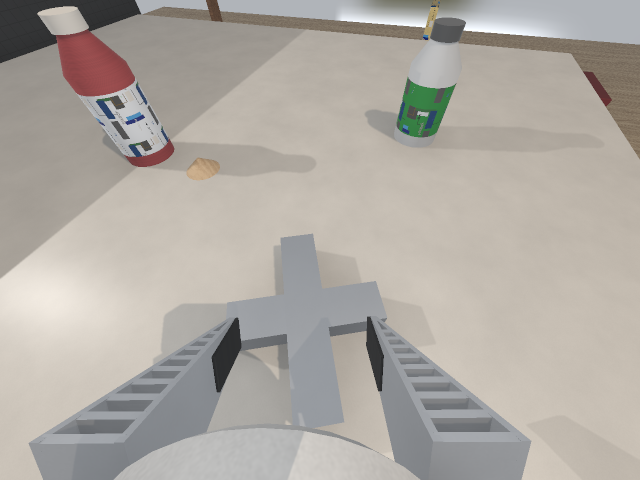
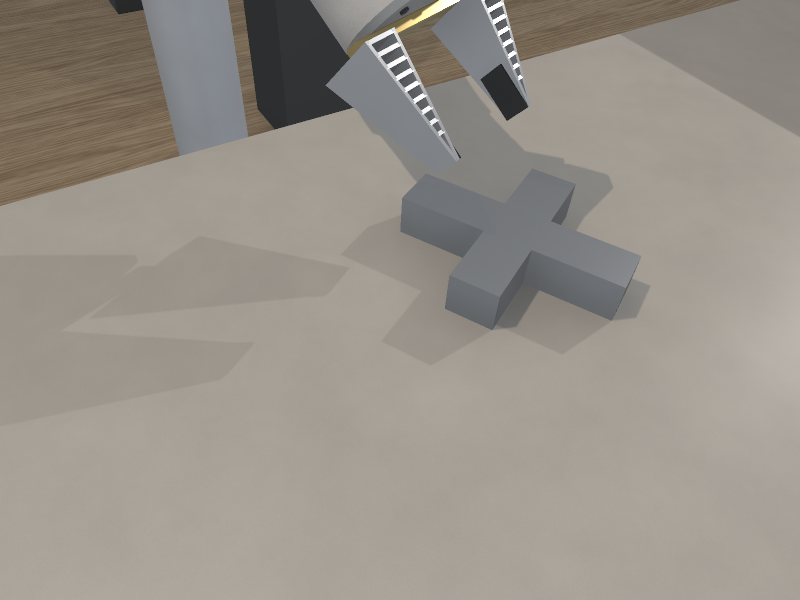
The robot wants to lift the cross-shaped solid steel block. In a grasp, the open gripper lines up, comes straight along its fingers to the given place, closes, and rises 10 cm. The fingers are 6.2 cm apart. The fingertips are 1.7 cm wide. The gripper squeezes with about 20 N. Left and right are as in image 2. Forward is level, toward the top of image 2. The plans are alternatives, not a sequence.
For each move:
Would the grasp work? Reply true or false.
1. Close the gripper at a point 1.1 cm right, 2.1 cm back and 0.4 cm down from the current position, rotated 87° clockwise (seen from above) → false
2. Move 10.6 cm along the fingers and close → false
